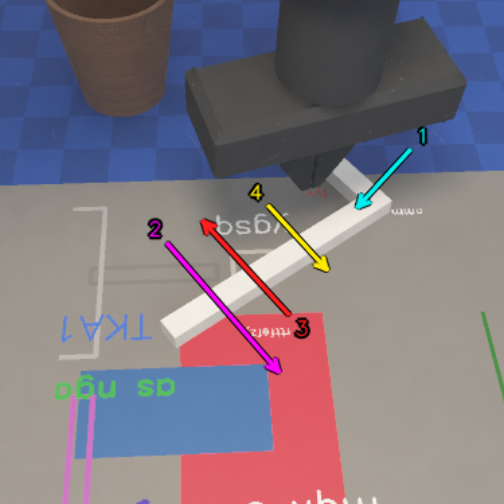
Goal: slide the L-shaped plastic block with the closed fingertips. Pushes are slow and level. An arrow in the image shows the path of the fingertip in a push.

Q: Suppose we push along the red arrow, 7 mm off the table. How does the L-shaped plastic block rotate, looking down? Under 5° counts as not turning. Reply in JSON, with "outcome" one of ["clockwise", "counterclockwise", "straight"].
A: {"outcome": "clockwise"}
